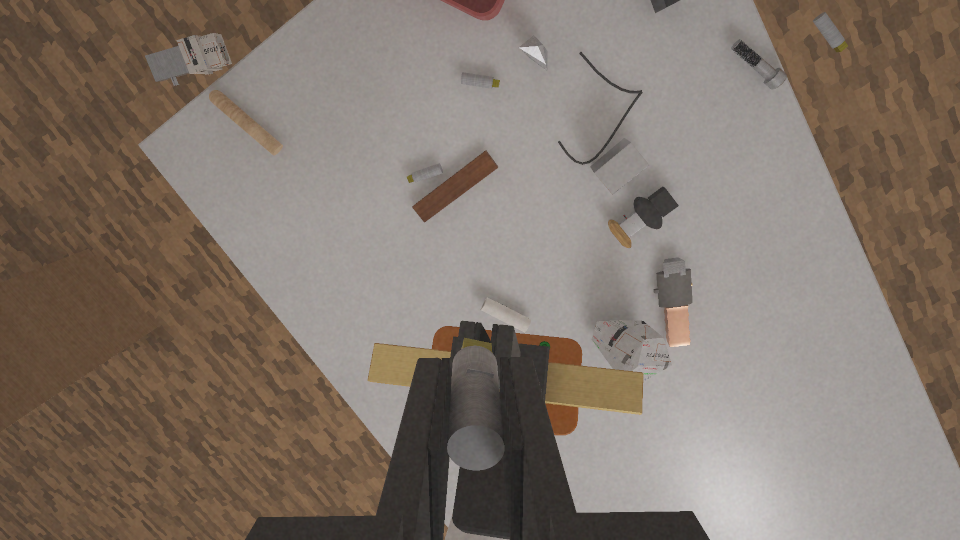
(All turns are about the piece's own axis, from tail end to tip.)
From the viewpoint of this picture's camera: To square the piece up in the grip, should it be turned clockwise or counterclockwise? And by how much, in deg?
Counterclockwise, 13.7°
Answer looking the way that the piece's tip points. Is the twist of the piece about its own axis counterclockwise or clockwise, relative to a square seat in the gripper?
Clockwise
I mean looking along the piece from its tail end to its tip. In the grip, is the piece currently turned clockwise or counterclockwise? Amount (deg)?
Clockwise, 13.7°
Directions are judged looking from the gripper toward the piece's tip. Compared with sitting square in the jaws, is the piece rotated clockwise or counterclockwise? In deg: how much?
Clockwise, 13.7°
